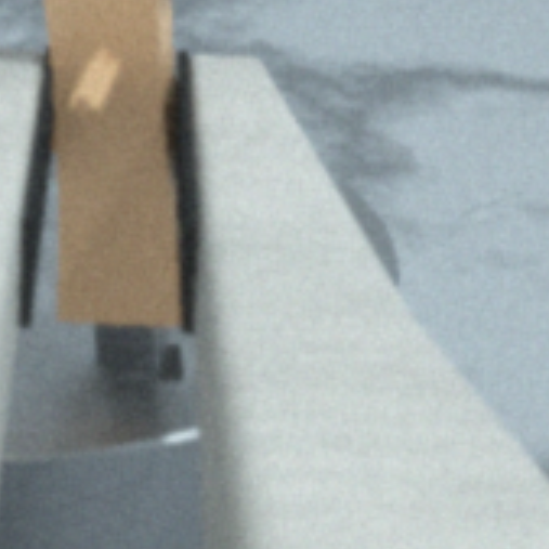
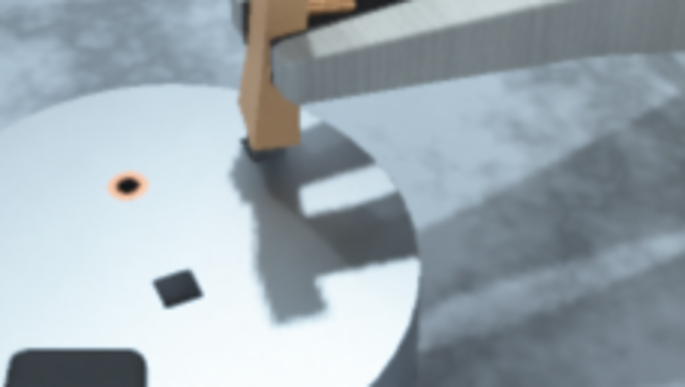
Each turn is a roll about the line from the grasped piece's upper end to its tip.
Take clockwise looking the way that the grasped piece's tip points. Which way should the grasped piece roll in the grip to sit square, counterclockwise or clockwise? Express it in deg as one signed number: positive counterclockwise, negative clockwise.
10
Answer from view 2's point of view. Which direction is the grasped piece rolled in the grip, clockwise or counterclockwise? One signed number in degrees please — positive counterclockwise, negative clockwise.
-10
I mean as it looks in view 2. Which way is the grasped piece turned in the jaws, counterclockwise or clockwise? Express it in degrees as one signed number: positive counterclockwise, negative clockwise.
-10
